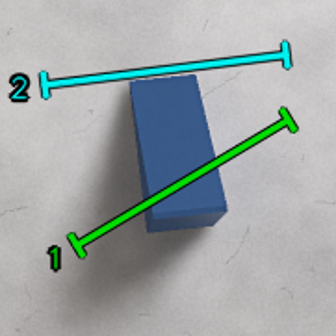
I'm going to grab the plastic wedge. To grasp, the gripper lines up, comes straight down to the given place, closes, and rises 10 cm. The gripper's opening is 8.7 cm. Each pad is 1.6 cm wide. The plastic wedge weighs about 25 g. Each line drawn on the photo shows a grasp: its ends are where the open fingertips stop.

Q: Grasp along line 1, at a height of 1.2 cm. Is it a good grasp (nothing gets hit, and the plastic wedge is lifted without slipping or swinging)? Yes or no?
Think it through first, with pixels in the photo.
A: Open fingertips: [76, 245] and [288, 120]
Way in: clear.
The fingers overlap it by 2.4 cm from their tips.
Width at the pads: 3.2 cm
Once gripped, the pads press on it head-on.
Weight: about 25 g
Center of mass: [176, 168], 0.7 cm horizontally from the middle of where it's gripped
The pads can hold that.
Answer: Yes
